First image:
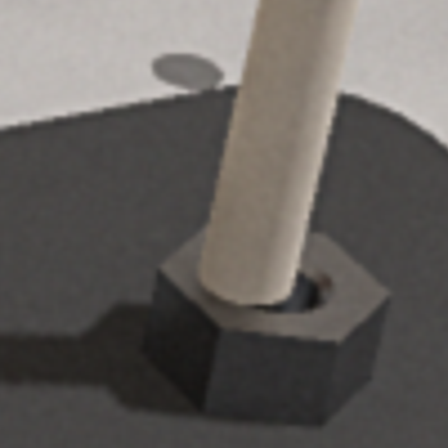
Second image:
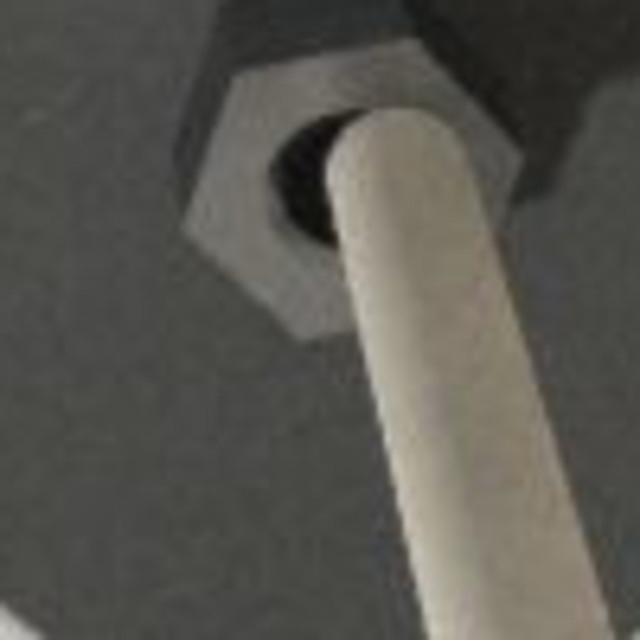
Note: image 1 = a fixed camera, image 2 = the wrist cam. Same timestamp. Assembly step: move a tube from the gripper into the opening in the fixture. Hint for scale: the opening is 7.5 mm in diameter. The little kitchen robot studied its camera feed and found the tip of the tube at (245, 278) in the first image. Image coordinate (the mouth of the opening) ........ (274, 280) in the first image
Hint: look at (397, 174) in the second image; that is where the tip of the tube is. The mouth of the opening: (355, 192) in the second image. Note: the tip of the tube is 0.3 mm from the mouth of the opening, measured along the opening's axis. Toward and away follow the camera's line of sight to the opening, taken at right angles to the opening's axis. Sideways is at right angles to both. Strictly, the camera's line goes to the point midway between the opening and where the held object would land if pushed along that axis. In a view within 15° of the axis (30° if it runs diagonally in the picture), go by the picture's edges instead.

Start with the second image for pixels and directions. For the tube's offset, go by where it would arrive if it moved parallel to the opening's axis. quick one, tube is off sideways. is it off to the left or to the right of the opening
to the right
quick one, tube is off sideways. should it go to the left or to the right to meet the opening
to the left
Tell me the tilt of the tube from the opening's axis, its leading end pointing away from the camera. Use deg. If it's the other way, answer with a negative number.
2
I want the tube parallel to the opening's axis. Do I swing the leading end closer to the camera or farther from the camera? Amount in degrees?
2° closer
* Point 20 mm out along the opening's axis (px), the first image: (322, 69)
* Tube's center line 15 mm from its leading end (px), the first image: (280, 125)
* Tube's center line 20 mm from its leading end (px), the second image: (447, 360)
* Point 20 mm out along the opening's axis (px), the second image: (401, 395)
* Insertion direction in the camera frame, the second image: [-0.21, -0.61, 0.76]
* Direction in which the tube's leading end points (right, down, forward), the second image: [-0.21, -0.58, 0.79]
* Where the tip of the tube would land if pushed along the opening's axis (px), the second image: (397, 171)
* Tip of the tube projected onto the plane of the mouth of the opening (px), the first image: (244, 281)
